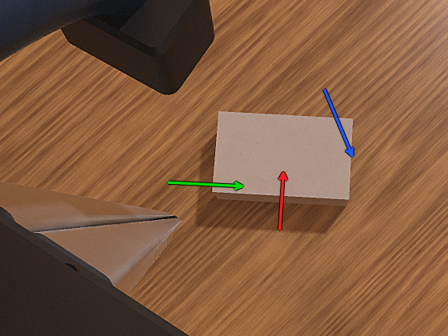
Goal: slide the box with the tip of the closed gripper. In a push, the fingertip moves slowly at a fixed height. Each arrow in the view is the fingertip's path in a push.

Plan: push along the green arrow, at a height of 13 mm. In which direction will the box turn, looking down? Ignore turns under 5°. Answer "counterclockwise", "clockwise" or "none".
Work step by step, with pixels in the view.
The push goes from [168, 182] to [241, 186].
In the view, it goes mostly right.
The center of mass is at [284, 159].
The push's line passes below the center of mass.
Pushing right, below the center of mass, turns it counterclockwise.
Answer: counterclockwise
